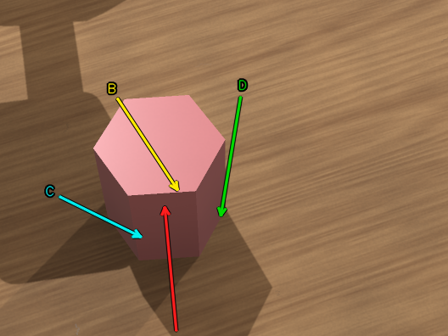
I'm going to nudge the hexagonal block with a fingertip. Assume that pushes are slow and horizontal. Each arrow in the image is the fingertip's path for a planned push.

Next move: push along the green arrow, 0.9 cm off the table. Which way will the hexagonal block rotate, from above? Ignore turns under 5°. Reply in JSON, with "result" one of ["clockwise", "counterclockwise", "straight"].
{"result": "clockwise"}
